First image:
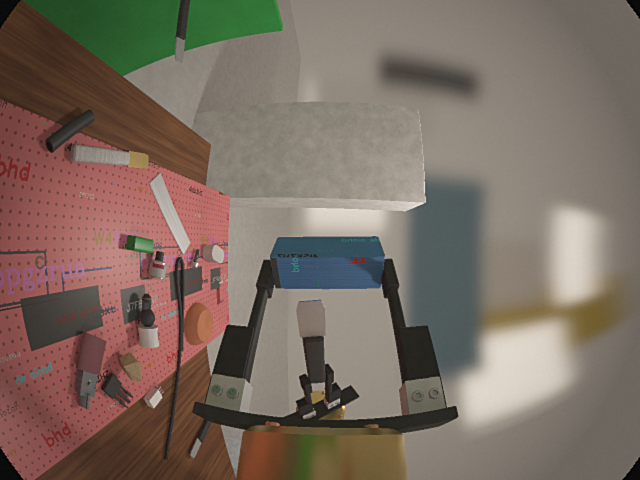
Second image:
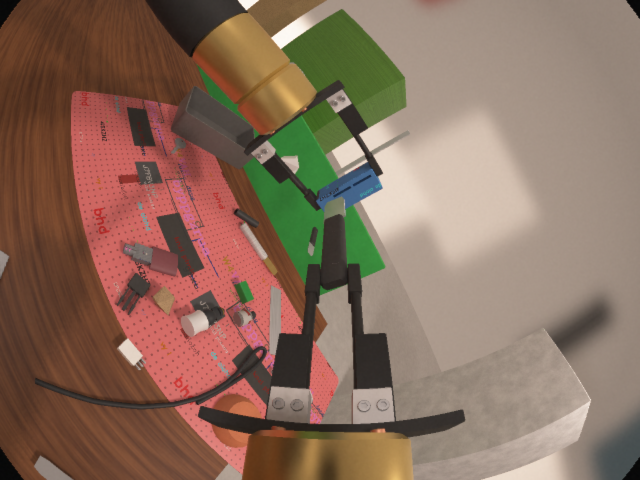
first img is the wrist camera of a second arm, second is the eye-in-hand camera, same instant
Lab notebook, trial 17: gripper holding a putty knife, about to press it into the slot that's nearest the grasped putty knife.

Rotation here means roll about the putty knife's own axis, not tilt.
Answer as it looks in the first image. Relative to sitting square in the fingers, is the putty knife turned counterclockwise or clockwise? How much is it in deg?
Clockwise, 23.3°
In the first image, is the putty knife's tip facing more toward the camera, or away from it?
Toward
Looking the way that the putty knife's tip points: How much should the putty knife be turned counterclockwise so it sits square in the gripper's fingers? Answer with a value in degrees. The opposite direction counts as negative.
-23.3
